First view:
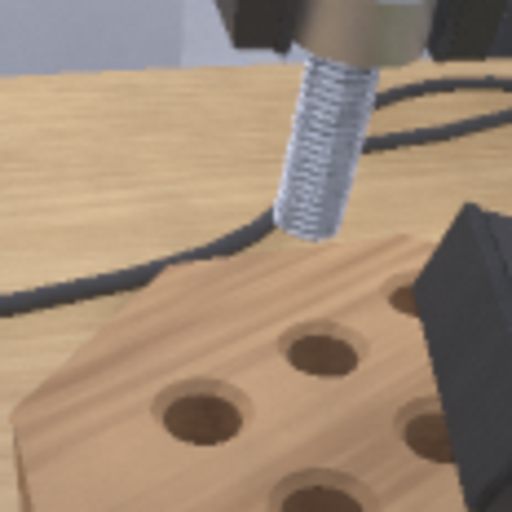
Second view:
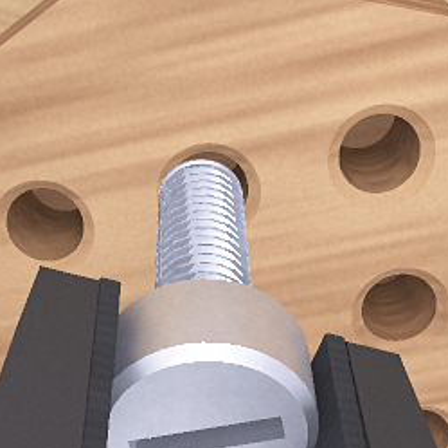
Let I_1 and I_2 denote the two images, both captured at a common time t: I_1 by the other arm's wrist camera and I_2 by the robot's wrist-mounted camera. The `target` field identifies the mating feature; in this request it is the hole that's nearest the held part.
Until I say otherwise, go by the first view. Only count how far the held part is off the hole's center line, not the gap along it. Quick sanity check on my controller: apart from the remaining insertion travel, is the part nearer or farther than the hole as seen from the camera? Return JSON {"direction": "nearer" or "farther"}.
{"direction": "farther"}
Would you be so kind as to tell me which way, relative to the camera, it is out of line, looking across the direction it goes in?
Away from the camera
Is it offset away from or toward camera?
Away
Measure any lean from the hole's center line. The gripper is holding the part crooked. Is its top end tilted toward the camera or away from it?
toward
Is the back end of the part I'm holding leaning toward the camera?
Yes.
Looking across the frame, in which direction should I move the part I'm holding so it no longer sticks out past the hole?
To the right.
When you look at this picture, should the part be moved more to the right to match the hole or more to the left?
right
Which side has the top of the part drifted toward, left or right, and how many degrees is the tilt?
Right, 6°
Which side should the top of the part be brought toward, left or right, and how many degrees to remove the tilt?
Left, 6°
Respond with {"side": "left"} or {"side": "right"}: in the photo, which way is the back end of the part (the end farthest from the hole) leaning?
{"side": "right"}
